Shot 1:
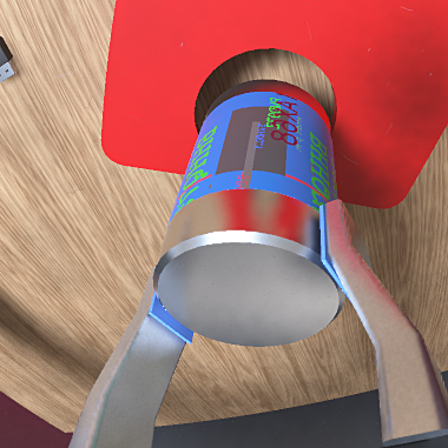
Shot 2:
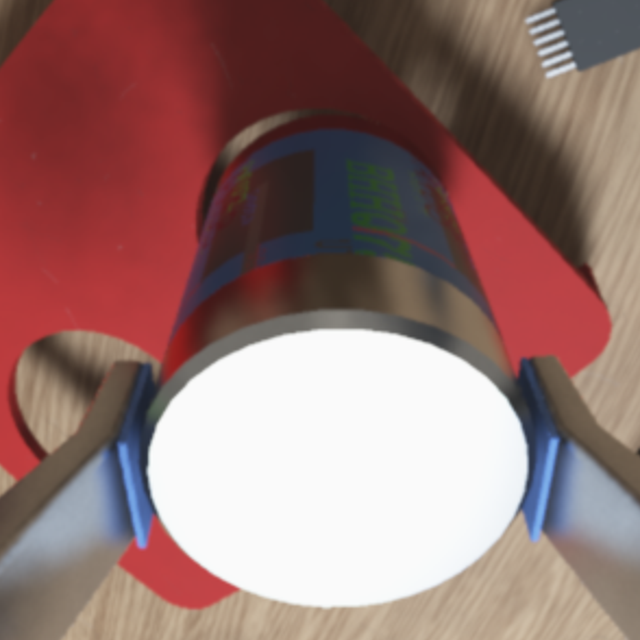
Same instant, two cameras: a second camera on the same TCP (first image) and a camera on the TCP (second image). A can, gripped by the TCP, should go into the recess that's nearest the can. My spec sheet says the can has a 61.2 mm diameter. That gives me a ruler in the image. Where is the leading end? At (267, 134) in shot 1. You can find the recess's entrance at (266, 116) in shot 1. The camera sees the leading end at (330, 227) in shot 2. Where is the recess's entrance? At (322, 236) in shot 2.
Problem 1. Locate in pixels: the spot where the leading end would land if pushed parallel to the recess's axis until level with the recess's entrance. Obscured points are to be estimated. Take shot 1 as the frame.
(266, 127)
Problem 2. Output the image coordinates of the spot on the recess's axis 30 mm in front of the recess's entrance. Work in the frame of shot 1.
(271, 148)
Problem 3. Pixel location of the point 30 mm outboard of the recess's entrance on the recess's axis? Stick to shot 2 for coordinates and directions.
(303, 286)
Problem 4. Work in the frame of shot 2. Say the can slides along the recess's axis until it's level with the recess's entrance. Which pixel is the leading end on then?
(334, 217)
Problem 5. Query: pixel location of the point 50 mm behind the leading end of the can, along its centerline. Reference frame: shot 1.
(258, 204)
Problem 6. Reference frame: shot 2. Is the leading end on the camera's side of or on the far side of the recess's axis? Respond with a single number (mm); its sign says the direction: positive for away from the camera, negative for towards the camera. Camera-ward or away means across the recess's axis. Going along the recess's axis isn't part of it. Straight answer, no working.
-6
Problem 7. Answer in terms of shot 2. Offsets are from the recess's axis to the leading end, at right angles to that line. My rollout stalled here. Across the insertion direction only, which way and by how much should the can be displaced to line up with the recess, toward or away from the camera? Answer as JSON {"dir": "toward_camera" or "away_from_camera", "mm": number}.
{"dir": "away_from_camera", "mm": 6}
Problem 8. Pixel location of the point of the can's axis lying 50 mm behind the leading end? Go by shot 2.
(334, 331)
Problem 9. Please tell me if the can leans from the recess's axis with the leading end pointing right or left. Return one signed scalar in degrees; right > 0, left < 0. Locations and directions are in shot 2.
-8
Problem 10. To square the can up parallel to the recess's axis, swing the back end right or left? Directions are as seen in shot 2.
left
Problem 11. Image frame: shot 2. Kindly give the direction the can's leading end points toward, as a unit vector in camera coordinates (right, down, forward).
[-0.01, -0.33, 0.94]
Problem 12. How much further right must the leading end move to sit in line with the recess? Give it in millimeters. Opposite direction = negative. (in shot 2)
-1
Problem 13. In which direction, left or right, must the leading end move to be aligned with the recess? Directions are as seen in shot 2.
left
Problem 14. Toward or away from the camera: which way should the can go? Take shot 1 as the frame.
Toward the camera
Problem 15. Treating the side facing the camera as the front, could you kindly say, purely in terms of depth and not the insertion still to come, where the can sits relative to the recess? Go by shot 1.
Behind it
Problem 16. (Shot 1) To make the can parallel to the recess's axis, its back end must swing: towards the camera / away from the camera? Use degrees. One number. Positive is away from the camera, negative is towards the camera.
-1
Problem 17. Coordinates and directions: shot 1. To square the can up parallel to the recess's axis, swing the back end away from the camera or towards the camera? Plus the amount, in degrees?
towards, 1°
